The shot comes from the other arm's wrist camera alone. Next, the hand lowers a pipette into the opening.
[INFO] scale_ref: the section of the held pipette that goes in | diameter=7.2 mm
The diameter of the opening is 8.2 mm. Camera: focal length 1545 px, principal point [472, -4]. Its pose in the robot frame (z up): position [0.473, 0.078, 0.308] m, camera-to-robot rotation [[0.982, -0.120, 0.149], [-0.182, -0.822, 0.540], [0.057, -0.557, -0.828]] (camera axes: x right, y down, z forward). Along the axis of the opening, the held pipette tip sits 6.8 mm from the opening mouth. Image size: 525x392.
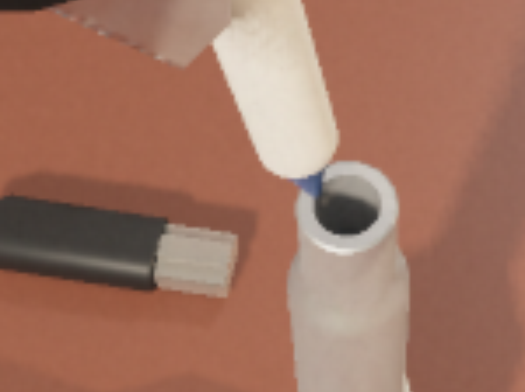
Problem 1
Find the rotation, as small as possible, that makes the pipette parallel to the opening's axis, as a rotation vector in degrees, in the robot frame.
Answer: [-6, 6, 0]
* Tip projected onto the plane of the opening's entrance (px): [316, 217]
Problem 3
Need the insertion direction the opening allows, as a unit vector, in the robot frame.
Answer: [0.00, 0.00, -1.00]
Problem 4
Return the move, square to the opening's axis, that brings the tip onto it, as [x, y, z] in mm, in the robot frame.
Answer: [3.9, 1.1, 0.0]
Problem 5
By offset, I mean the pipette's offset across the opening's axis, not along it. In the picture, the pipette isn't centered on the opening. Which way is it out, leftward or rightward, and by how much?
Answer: Leftward, 4 mm
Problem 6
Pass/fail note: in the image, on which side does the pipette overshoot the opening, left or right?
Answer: Left
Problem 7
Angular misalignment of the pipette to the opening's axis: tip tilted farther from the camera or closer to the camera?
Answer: Farther
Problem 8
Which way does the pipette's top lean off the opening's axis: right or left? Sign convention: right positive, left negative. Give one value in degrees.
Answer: -5
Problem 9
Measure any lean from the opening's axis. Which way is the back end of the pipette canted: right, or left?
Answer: It's canted left.
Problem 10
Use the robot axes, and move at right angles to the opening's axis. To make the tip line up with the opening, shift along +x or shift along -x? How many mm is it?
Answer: 4 mm +x
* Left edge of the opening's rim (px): [312, 206]
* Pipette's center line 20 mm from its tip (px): [292, 125]
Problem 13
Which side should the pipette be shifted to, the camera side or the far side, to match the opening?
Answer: The far side, 1 mm.
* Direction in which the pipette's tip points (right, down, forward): [0.03, 0.45, 0.89]
